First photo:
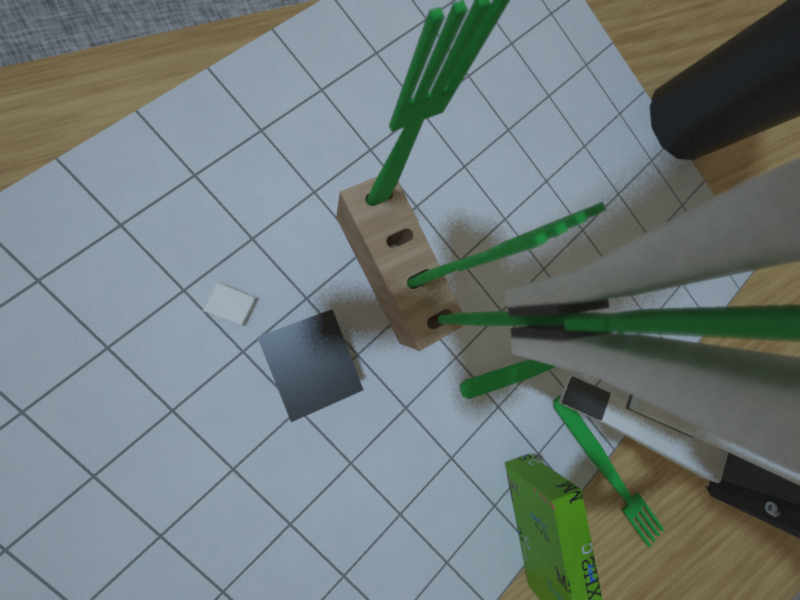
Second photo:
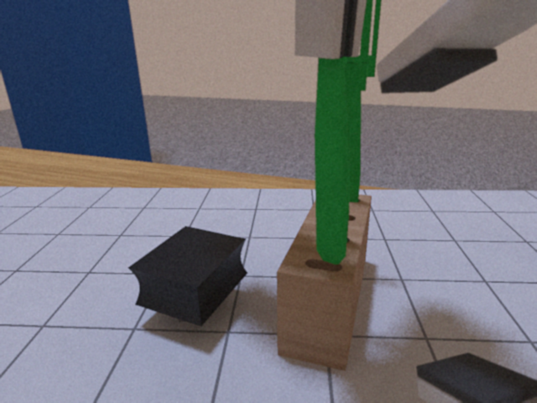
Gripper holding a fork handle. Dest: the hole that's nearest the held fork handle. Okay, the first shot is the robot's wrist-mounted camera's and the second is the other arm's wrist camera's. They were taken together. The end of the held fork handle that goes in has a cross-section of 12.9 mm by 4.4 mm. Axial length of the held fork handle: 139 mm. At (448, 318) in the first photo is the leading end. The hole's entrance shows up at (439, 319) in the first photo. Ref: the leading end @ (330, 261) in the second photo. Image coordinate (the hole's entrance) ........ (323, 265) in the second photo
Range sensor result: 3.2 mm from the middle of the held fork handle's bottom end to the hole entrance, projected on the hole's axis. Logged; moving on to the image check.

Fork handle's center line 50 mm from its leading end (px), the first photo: (492, 318)
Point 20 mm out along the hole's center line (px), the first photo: (455, 319)
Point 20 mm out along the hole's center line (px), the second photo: (325, 221)
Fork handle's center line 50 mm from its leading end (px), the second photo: (330, 136)
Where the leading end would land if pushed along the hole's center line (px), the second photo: (330, 267)
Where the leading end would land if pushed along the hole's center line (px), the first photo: (445, 318)
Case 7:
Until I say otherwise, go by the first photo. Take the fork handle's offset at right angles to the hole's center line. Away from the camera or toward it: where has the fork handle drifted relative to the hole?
Away from it
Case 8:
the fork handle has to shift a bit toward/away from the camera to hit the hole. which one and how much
toward, 3.2 mm
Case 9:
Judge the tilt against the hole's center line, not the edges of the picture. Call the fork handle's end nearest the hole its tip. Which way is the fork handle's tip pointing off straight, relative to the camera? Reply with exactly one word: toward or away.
away
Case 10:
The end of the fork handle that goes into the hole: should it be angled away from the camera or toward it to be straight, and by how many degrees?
Toward the camera, 4°
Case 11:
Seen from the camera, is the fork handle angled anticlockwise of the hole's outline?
No
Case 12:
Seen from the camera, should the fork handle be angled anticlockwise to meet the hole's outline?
Yes
